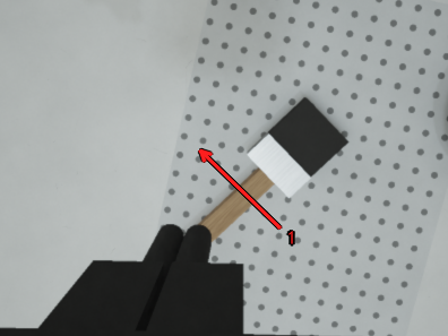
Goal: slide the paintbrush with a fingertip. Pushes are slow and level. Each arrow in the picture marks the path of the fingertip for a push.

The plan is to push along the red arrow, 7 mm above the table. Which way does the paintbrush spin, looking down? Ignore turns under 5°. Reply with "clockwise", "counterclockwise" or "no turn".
clockwise
